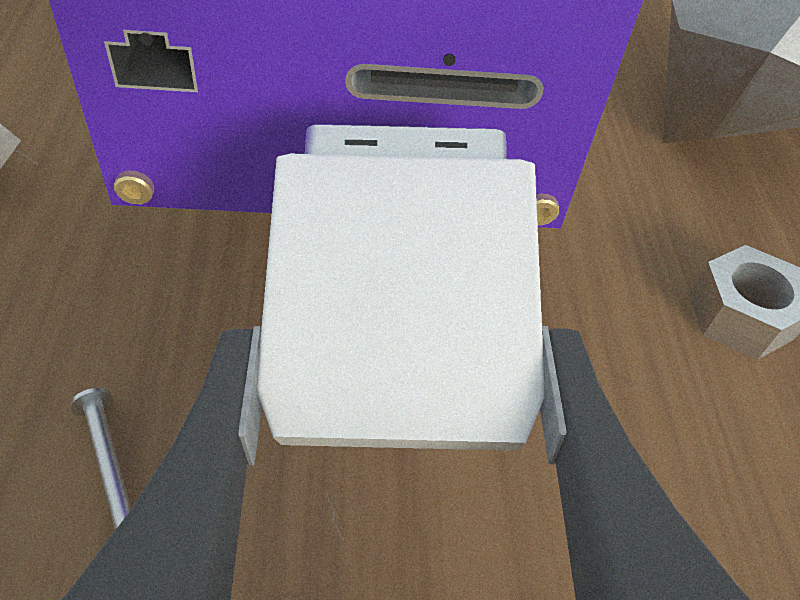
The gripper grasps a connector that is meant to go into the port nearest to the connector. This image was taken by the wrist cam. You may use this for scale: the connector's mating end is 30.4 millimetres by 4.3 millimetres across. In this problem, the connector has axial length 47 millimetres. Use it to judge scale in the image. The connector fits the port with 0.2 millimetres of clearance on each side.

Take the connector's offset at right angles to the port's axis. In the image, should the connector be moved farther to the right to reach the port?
Yes

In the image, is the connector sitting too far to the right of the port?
No

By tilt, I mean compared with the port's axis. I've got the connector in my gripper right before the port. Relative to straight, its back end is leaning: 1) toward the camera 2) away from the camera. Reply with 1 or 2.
2

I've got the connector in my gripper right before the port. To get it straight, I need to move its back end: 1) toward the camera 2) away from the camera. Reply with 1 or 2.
1

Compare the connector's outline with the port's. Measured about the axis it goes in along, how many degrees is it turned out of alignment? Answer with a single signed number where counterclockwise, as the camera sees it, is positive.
+4 degrees

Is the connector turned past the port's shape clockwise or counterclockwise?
counterclockwise

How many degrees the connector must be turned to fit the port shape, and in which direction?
4° clockwise

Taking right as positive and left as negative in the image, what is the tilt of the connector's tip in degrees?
3°

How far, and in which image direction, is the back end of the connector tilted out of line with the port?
3° to the left

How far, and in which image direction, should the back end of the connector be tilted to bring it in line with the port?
3° to the right

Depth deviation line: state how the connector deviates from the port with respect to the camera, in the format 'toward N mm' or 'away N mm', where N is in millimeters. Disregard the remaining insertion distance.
toward 1.0 mm
